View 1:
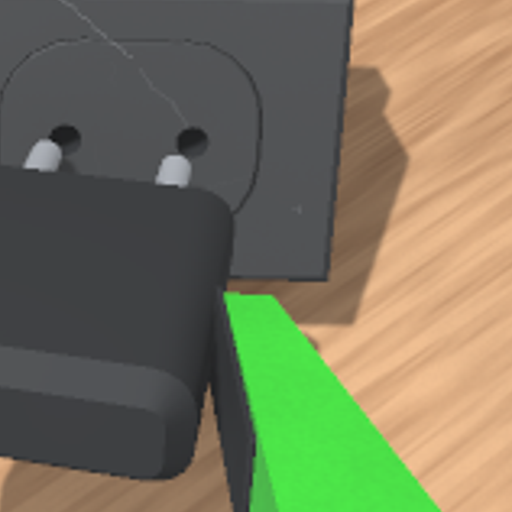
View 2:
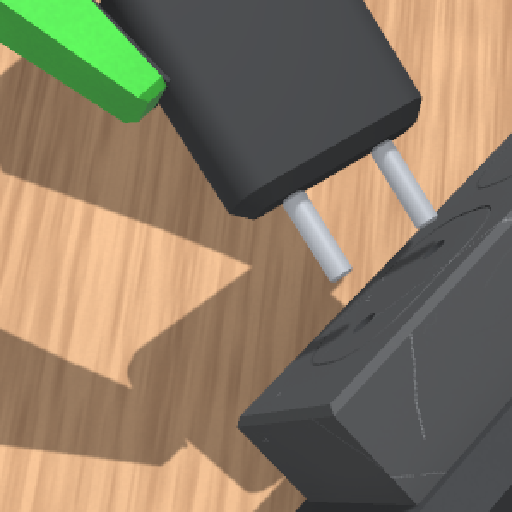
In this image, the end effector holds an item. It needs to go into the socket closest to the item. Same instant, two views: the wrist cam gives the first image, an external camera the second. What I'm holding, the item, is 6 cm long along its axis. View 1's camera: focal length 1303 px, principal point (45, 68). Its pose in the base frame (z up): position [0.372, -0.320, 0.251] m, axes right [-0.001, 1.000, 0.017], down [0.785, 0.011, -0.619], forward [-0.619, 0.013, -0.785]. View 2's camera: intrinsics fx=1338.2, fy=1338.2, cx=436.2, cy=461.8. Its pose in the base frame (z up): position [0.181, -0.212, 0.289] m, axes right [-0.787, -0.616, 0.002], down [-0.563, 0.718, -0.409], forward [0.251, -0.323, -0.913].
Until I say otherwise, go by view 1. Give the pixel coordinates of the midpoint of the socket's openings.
(128, 141)

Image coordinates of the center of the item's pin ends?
(111, 159)

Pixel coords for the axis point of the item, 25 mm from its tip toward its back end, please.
(75, 247)

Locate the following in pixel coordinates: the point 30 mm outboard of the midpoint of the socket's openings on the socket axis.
(143, 223)

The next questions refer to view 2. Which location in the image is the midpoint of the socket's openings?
(399, 285)

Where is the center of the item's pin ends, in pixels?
(386, 250)

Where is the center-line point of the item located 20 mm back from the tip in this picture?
(323, 149)

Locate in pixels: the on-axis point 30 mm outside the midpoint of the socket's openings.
(281, 150)

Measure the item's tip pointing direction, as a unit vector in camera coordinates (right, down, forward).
[0.53, 0.84, 0.13]

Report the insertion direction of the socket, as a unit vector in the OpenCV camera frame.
[0.64, 0.70, 0.31]

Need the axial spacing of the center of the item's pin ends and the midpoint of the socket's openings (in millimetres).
5.7

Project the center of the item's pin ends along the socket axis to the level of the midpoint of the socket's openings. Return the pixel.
(408, 275)

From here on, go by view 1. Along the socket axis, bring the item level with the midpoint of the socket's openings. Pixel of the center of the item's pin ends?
(109, 145)

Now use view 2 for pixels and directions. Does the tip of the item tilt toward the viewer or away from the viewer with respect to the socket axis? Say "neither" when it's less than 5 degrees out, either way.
toward

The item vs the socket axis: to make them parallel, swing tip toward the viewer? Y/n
no

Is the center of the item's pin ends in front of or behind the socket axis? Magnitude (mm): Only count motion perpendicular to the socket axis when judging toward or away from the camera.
1.8 mm behind

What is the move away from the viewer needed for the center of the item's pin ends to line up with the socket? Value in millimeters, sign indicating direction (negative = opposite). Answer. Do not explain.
-1.8
